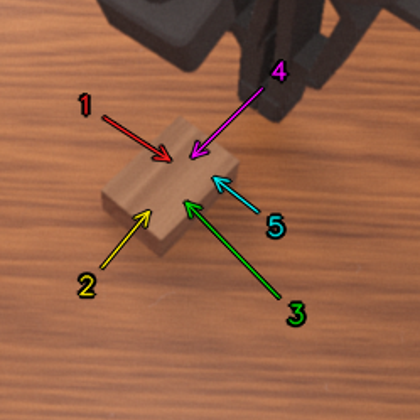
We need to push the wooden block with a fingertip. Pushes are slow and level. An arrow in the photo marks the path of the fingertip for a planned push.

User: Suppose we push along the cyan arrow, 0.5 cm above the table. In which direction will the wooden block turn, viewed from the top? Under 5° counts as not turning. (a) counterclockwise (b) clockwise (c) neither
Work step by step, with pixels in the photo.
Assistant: The push goes from [257, 212] to [214, 178].
In the photo, it goes mostly left.
The center of mass is at [170, 185]. Projected to the push's height, it's at [170, 190].
The push's line passes above the center of mass.
Pushing left, above the center of mass, turns it counterclockwise.
Answer: a
